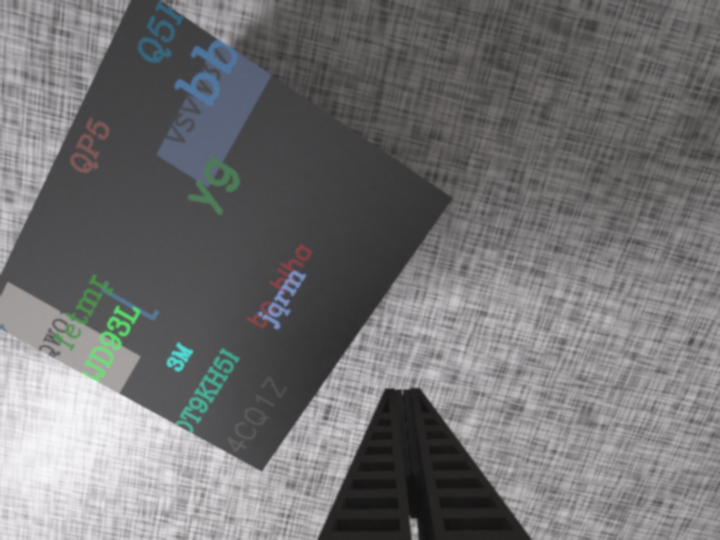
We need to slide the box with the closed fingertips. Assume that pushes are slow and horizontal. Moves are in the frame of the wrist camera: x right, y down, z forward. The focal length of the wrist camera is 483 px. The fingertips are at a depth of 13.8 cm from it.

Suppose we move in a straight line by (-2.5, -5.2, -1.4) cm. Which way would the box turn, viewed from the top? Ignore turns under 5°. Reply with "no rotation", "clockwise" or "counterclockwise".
counterclockwise

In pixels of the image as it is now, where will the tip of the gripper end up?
(308, 224)

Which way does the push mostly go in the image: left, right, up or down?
up

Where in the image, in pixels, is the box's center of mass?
(243, 233)

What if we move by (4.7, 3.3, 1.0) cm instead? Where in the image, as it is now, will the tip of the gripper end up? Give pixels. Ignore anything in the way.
(553, 506)

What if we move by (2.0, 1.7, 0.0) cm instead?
(470, 468)

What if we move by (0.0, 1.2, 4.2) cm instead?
(392, 409)

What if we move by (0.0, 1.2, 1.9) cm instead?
(396, 428)
